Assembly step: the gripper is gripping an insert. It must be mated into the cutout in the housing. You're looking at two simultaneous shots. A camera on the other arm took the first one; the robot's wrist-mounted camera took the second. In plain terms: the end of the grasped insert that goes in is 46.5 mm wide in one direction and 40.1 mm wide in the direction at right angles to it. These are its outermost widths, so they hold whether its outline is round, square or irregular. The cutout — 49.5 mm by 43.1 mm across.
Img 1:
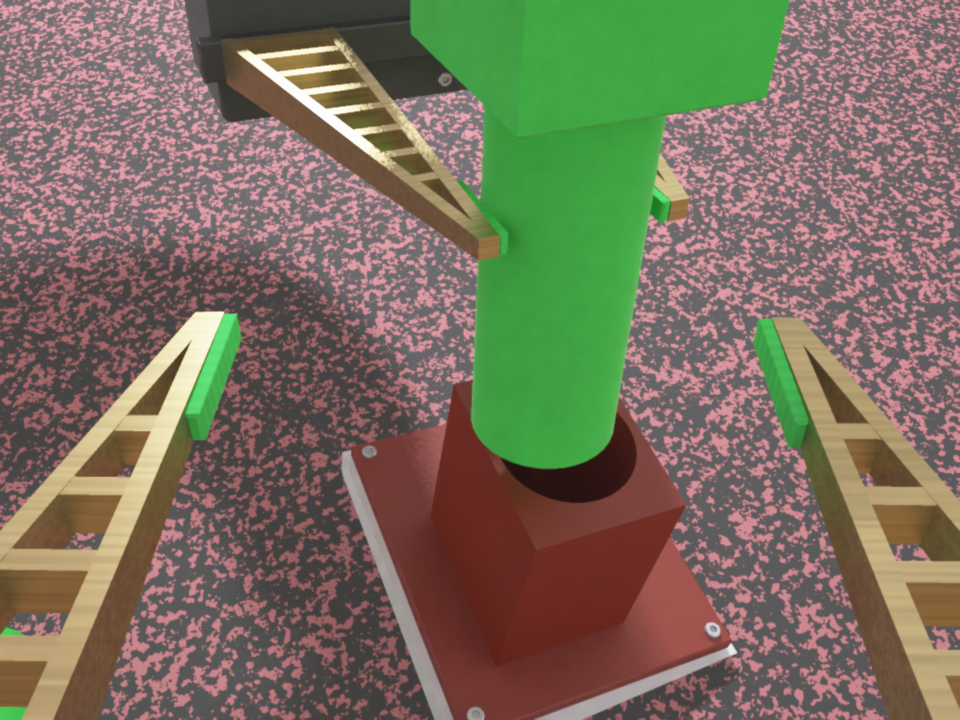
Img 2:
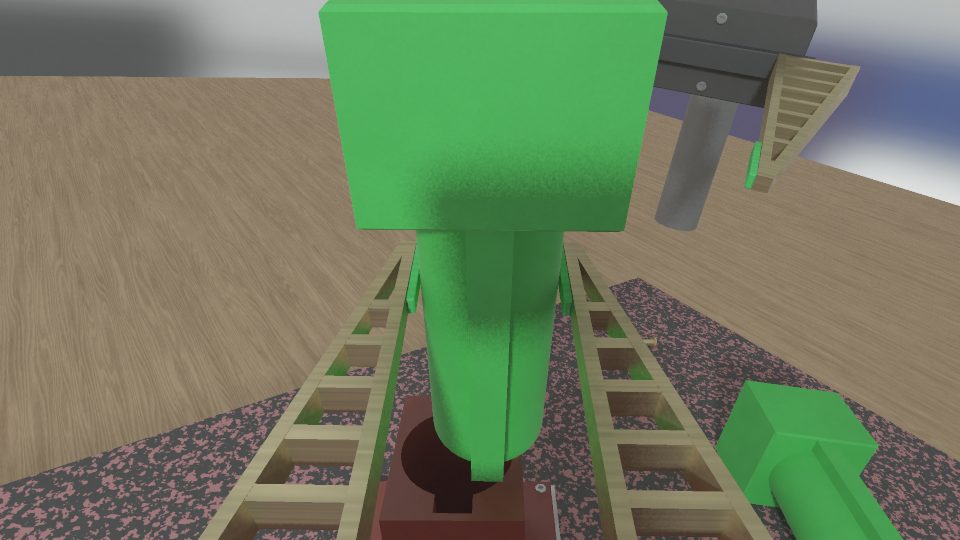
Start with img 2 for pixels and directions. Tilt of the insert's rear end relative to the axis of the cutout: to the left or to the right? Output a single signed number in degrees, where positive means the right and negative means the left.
1
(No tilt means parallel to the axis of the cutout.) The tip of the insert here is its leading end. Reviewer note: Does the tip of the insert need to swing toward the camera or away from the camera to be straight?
The tip needs to swing 11° toward the camera.
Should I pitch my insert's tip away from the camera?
No.
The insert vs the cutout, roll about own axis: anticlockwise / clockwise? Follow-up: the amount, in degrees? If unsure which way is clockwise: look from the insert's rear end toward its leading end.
0 degrees
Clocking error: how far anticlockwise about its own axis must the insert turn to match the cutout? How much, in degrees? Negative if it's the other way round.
0
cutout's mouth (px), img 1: x=566, y=442
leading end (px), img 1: x=542, y=418
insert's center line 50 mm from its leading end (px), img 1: x=558, y=268
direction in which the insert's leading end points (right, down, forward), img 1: [-0.04, 0.78, 0.63]
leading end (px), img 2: x=487, y=414
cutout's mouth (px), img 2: x=457, y=449
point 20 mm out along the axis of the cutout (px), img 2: x=454, y=410
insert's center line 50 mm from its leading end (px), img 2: x=488, y=316
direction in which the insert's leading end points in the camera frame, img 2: [0.00, 0.78, 0.63]
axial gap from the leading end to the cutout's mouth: 17.2 mm
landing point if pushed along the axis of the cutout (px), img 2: x=488, y=448
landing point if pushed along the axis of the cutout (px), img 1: x=531, y=454
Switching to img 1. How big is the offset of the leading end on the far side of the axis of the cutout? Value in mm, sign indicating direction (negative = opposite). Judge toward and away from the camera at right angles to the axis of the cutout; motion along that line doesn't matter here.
-8.3
